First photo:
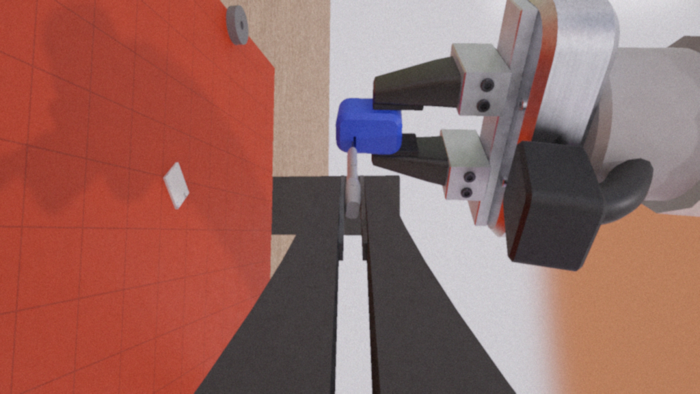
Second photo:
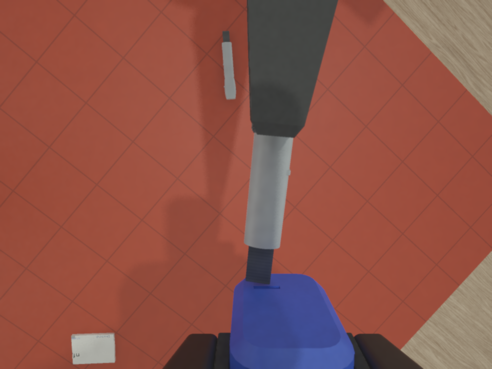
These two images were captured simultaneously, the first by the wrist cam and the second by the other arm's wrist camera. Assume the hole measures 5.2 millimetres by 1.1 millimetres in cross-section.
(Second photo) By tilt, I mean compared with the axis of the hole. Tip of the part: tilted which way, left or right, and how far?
5° to the left

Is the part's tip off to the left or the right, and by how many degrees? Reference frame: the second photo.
The left, 5°

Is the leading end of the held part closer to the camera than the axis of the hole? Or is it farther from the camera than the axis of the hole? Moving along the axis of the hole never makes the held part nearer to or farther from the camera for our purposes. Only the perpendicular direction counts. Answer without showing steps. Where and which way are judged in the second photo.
farther

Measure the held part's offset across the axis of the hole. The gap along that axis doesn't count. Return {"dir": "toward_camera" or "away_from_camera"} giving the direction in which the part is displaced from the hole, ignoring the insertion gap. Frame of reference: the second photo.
{"dir": "away_from_camera"}

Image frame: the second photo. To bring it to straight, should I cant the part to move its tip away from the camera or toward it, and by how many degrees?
Tip toward the camera, 3°

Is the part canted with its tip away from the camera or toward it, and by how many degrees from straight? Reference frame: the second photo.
Tip away from the camera, 3°

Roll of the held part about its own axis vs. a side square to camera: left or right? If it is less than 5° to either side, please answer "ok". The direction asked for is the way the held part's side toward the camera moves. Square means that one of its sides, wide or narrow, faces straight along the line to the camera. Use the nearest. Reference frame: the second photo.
ok

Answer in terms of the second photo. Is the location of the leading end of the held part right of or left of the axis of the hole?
left
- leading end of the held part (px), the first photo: [352, 146]
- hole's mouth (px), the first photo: [354, 142]
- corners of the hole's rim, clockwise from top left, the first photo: [353, 136], [356, 136], [356, 147], [353, 147]
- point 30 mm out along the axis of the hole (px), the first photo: [349, 184]
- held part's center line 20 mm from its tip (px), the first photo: [352, 169]
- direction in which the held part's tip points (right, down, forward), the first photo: [0.00, -0.52, 0.85]
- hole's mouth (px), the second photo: [266, 287]
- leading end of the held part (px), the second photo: [257, 281]
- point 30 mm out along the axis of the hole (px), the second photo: [268, 131]
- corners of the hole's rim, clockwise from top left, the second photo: [253, 286], [279, 286], [280, 288], [253, 288]
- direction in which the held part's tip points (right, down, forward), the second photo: [-0.09, 0.97, 0.22]
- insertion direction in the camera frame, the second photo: [0.00, 0.99, 0.16]
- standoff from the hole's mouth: 1 mm
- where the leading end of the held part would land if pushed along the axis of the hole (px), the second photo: [257, 284]
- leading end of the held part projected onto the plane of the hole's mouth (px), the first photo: [352, 145]

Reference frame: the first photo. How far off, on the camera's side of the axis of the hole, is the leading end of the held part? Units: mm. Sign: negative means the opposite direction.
-2

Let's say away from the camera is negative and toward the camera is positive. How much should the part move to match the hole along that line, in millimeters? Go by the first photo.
+2 mm
